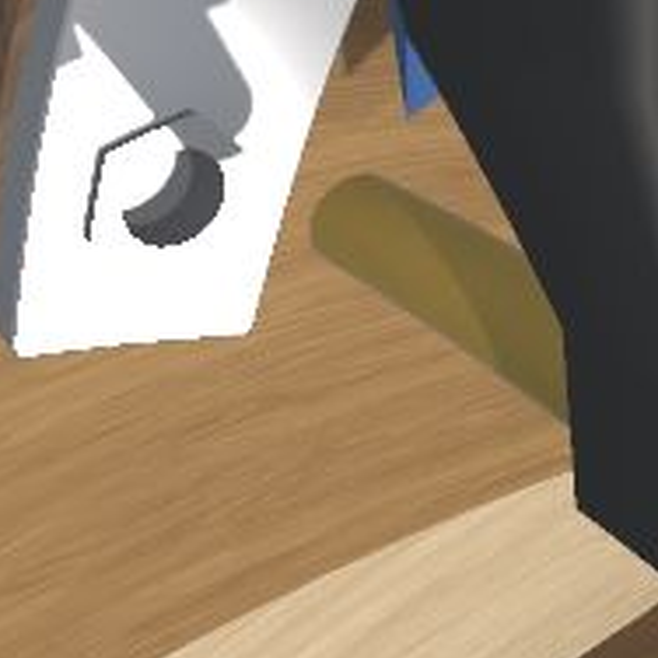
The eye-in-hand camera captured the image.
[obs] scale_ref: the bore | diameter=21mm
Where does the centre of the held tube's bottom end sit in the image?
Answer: (355, 219)
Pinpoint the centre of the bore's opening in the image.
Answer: (174, 198)
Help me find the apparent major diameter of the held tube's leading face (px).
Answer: 101 px
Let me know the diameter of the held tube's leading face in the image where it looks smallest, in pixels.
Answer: 76 px
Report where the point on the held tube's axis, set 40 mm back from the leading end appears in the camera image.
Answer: (510, 311)
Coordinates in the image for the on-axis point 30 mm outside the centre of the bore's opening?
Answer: (242, 241)
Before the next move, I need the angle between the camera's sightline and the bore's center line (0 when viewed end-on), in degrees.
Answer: 27.8°
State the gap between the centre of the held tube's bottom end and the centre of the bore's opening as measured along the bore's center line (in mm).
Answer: 36.0 mm
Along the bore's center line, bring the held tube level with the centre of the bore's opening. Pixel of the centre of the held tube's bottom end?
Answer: (260, 168)
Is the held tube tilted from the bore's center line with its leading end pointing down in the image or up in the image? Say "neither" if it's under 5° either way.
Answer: neither
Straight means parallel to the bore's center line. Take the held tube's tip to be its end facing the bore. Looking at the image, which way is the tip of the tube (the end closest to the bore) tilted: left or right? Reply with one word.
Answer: left
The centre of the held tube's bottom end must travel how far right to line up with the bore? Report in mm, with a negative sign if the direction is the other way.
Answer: -17.7
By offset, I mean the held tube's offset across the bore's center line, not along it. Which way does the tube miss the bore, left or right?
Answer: right
